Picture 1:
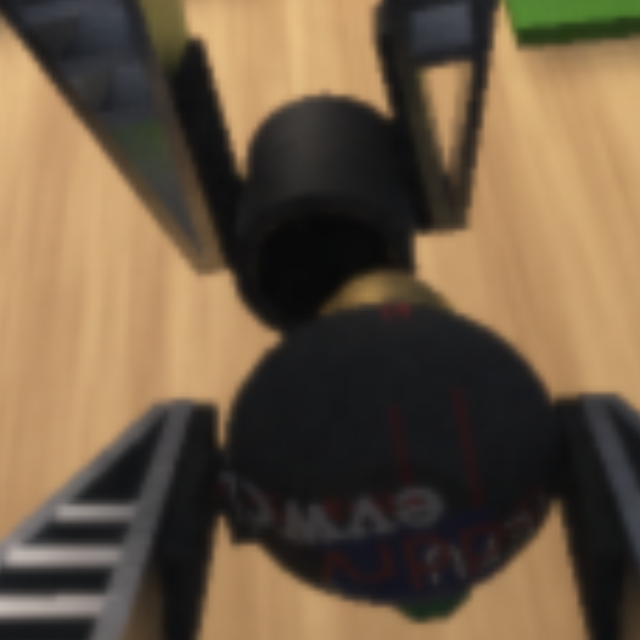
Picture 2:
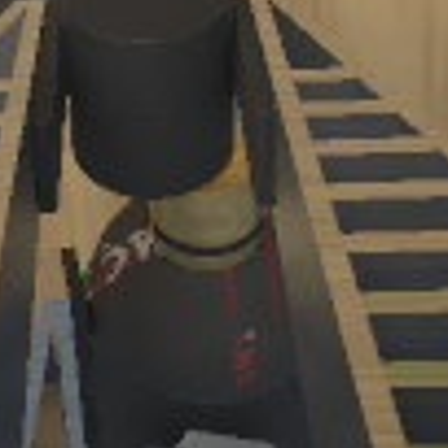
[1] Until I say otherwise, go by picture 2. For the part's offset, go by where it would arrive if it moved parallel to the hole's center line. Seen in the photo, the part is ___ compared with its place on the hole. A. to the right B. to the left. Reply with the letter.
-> A

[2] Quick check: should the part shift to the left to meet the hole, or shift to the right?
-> It should shift to the left.

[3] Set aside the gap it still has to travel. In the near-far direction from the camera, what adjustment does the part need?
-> Move it nearer the camera.

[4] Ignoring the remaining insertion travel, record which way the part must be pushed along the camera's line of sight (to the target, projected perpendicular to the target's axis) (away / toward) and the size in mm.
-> Toward, 4 mm
